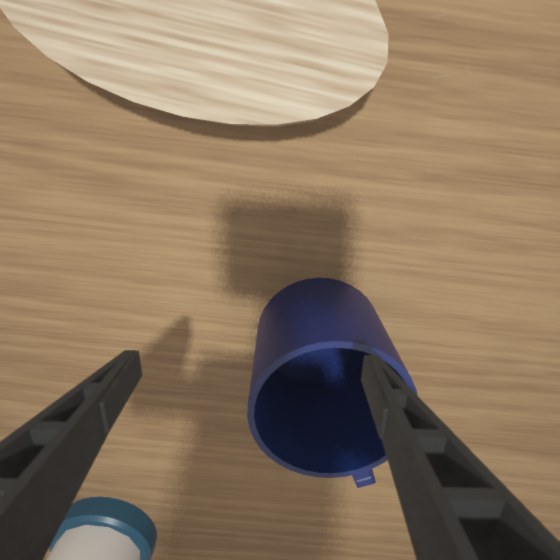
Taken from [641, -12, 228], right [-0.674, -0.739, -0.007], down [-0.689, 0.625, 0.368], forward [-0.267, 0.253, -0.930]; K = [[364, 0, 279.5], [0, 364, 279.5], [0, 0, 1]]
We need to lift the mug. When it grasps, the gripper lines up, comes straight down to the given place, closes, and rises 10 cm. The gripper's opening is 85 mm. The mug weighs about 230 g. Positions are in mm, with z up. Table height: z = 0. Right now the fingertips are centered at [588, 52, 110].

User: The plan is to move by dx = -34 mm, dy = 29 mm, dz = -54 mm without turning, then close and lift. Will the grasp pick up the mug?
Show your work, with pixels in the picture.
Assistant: Open fingertips: [188, 373] and [338, 376]
Their height above the table: 56 mm
Way in: clear.
The fingers overlap it by 25 mm from their tips.
Width at the pads: 5 mm
Once gripped, the pads press on it about 5° from head-on.
Weight: about 230 g
Center of mass: [325, 368], 45 mm horizontally from the middle of where it's gripped
The pads can hold that.
Answer: Yes

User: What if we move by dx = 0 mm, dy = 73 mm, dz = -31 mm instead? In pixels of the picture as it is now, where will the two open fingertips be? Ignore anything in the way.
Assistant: [71, 409] and [236, 412]

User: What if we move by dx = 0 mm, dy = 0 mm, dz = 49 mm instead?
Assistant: [73, 471] and [400, 477]

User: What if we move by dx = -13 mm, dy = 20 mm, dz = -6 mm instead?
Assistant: [140, 400] and [341, 404]
